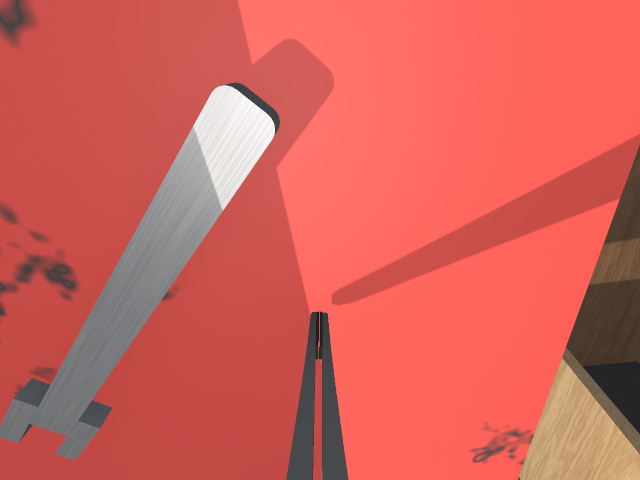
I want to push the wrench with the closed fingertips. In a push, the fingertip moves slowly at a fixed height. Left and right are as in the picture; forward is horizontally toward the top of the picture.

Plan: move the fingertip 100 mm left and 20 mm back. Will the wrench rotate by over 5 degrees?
No
